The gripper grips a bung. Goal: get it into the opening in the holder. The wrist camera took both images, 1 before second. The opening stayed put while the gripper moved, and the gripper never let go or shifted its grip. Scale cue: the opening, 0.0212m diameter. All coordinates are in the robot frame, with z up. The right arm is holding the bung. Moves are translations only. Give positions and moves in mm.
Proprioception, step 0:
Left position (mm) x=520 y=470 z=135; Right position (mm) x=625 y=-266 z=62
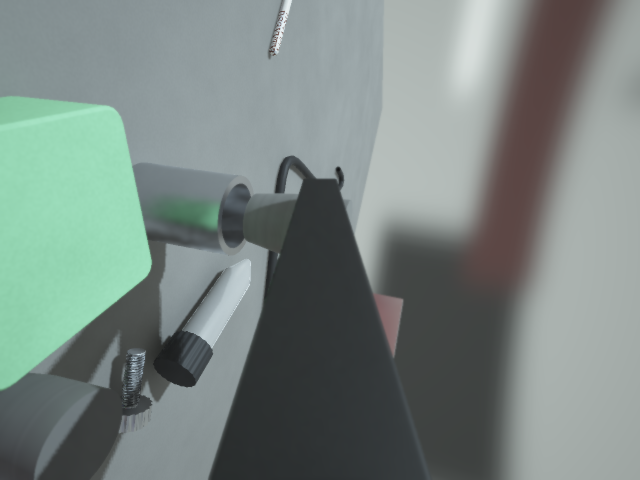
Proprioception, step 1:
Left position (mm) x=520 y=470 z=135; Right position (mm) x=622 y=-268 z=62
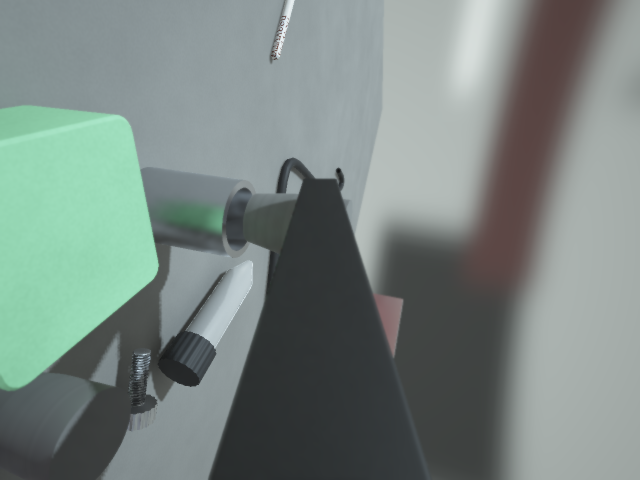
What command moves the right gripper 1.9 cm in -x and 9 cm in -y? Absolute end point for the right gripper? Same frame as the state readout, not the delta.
x=603 y=-358 z=62
